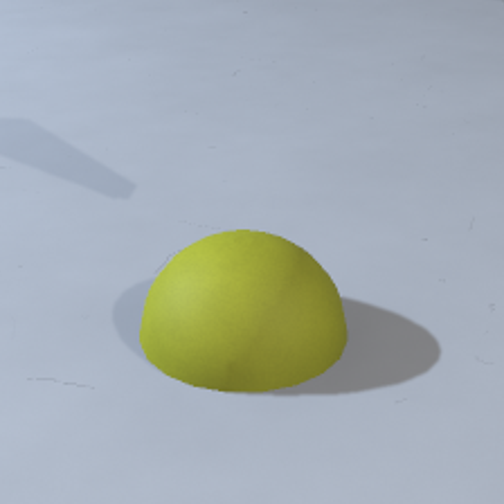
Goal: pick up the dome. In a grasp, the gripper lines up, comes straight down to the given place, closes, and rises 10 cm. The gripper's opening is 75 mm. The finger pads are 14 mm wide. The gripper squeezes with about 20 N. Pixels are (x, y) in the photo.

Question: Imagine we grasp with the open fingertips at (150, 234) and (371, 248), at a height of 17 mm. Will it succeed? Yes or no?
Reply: No
